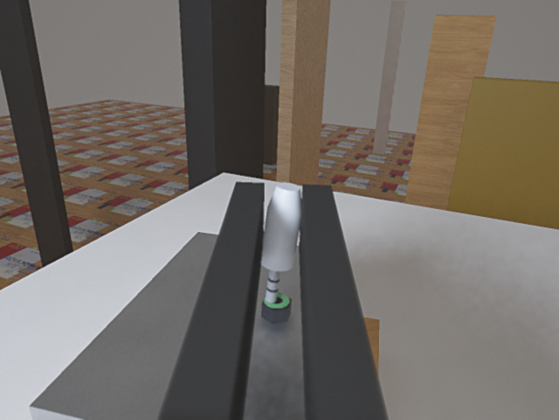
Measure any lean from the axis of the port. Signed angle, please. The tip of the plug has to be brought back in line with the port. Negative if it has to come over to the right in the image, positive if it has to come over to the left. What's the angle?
-6.0°
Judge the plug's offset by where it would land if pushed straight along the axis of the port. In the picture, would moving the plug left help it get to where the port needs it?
No
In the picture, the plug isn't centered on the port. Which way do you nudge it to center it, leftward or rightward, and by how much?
Rightward, 2 mm
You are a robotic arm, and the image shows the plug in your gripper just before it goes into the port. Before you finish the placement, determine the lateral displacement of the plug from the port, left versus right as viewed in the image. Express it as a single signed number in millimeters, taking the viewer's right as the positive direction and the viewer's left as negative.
-2 mm
